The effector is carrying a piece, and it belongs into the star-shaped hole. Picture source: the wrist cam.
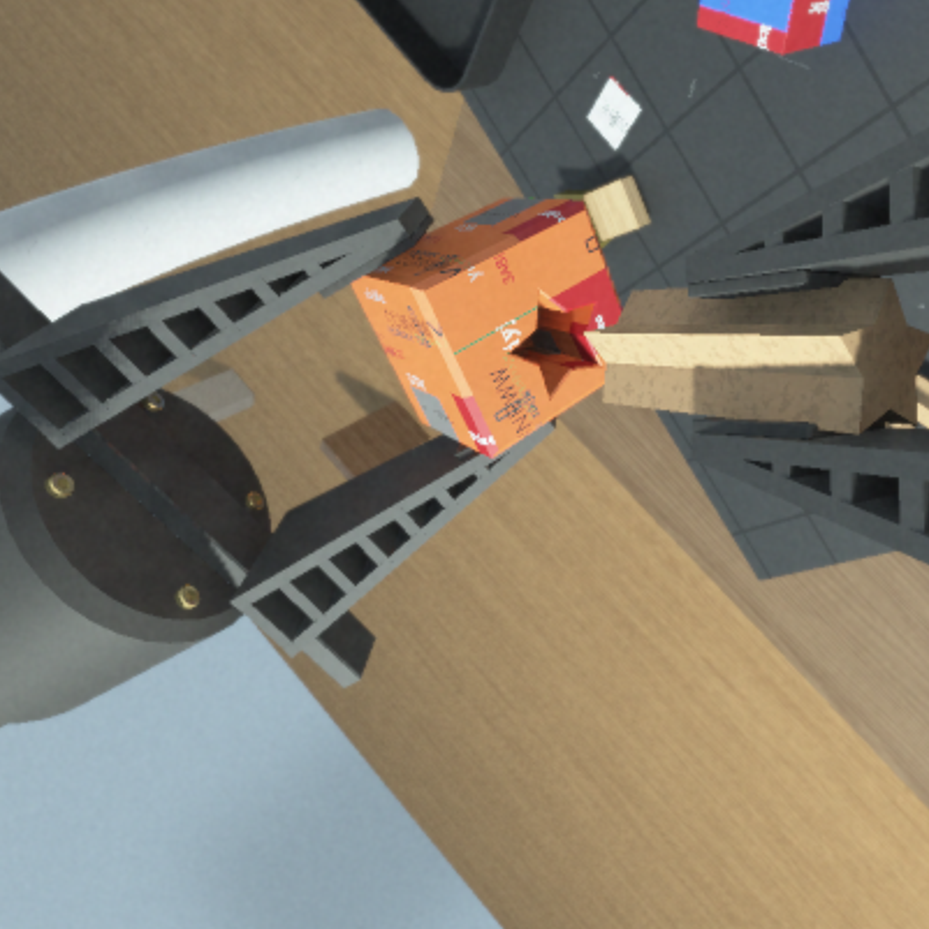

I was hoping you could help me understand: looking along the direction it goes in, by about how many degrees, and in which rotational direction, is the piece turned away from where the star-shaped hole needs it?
28° clockwise
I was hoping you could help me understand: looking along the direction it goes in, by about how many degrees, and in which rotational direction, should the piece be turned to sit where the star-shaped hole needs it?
28° counterclockwise
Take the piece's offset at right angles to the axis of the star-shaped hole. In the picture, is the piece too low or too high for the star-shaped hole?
It's too high in the picture.
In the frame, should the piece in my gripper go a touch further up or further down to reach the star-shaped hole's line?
down
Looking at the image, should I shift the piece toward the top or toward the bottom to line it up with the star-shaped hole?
Shift it toward the bottom of the image.
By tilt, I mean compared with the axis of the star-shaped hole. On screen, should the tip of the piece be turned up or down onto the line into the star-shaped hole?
up
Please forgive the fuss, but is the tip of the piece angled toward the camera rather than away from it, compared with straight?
No
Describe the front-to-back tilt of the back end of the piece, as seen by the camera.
Leaning toward the camera
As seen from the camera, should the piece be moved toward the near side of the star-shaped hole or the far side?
far
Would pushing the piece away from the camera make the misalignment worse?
No
